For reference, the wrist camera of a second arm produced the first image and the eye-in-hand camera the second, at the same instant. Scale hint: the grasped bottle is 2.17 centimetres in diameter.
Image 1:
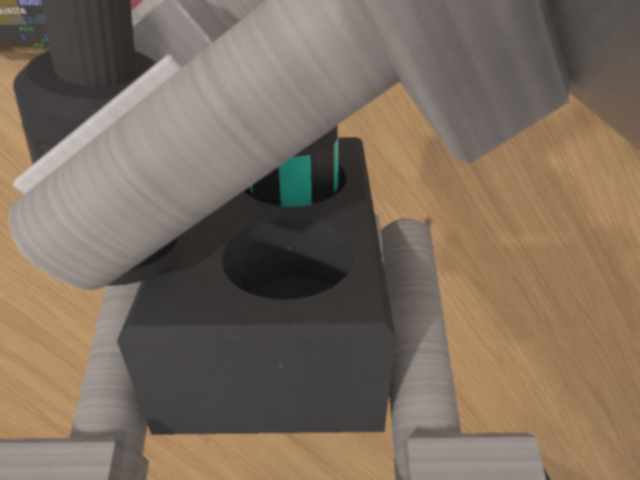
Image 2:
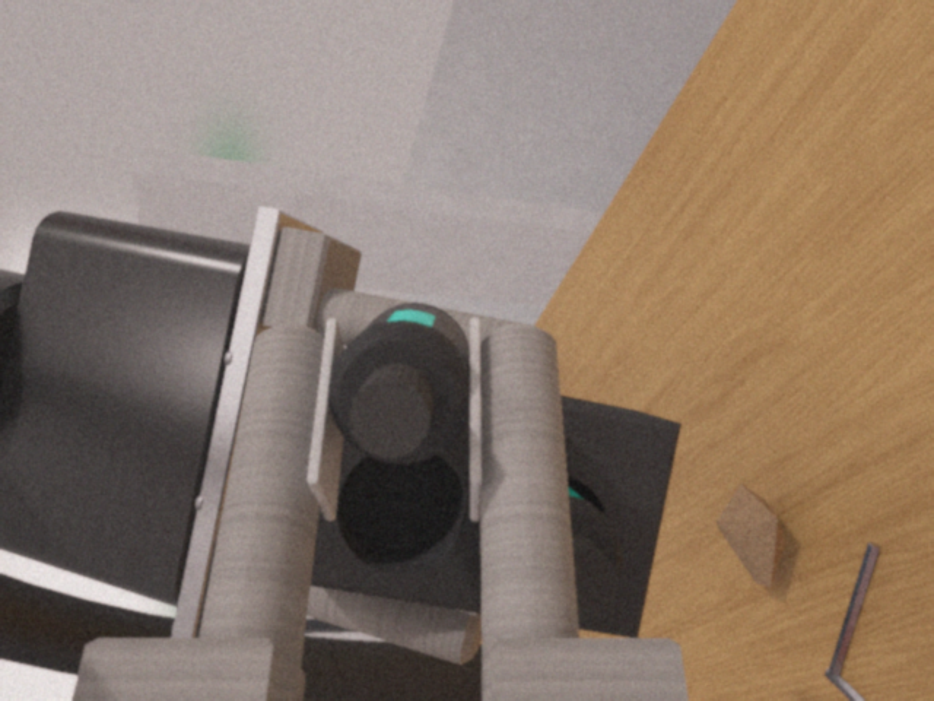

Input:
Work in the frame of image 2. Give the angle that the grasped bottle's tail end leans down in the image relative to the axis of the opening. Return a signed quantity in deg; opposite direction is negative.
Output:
8
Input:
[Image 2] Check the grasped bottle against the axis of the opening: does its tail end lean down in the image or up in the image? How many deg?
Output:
Down, 8°
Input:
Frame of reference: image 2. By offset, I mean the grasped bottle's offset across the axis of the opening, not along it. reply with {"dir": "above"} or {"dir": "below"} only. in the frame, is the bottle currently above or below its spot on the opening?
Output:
{"dir": "above"}
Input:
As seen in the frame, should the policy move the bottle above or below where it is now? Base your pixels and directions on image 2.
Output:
Below
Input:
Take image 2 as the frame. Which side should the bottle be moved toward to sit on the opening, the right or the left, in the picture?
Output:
left
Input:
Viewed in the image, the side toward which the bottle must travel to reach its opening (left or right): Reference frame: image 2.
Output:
Left
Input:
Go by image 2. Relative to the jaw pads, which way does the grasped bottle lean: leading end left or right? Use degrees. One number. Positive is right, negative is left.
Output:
0
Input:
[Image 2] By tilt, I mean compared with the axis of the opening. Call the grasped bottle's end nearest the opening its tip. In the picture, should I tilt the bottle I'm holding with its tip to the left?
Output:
Yes
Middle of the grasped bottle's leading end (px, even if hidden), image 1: (121, 250)
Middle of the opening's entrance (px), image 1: (288, 254)
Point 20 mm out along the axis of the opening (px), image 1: (283, 164)
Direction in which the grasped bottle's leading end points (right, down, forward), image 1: [-0.16, 0.74, 0.65]
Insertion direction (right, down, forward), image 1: [0.01, 0.80, 0.60]
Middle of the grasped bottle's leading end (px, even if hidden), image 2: (415, 356)
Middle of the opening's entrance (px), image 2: (402, 509)
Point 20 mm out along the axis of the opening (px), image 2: (405, 536)
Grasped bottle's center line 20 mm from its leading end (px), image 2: (406, 377)
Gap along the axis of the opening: 0.0043 m
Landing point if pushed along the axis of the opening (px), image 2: (414, 355)
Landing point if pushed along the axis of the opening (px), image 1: (126, 268)
